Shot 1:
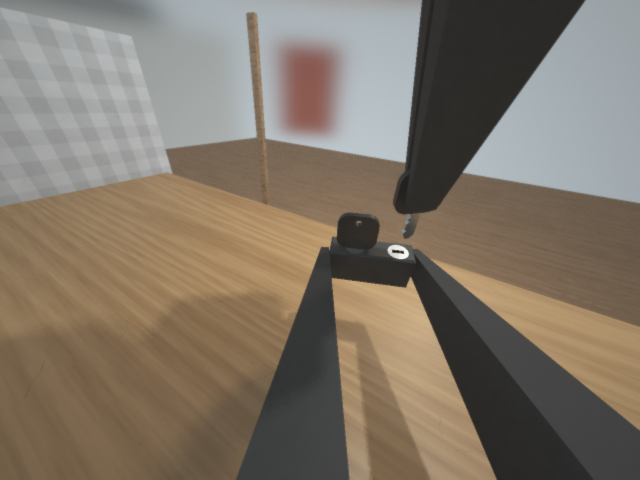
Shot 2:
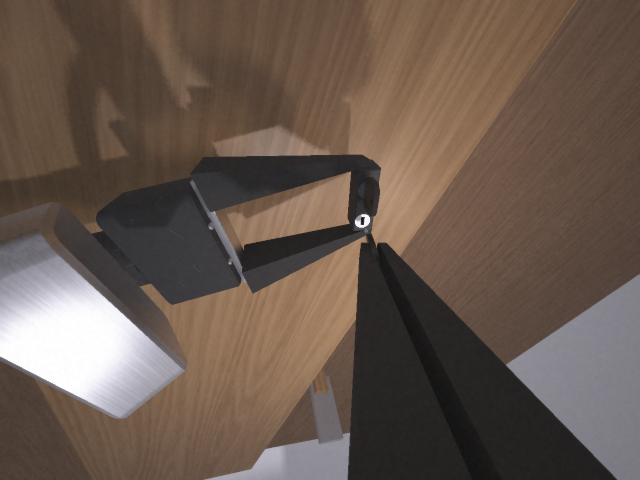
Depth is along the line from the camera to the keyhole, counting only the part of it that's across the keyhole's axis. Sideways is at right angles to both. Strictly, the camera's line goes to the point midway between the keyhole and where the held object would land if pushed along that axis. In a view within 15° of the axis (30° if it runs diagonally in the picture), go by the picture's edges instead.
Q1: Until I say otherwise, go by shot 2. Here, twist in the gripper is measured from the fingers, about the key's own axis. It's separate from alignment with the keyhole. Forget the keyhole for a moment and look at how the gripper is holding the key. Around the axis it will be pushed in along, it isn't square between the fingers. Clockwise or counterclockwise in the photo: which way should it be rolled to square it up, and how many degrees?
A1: clockwise, 15 degrees

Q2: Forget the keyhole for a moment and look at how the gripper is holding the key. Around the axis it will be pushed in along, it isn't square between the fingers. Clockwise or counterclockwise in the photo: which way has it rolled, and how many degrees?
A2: counterclockwise, 15 degrees

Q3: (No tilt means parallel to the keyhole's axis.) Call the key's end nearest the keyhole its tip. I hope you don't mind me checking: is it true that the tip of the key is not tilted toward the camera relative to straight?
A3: Yes

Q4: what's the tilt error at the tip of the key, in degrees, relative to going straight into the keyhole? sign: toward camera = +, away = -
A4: -3°

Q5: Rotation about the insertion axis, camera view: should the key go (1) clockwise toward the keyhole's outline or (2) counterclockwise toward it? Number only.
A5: 1

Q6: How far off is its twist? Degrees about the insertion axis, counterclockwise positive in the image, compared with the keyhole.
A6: +15

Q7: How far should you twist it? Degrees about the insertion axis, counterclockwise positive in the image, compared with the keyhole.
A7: -15

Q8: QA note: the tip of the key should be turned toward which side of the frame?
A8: Left

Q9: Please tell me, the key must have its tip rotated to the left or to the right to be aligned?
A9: To the left.

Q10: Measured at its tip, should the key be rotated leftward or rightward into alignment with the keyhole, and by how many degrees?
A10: Leftward, 3°

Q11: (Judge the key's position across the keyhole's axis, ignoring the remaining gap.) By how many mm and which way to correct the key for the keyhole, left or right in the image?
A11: 1.3 mm right

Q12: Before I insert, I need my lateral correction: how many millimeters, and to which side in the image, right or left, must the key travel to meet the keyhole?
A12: 1.3 mm, right
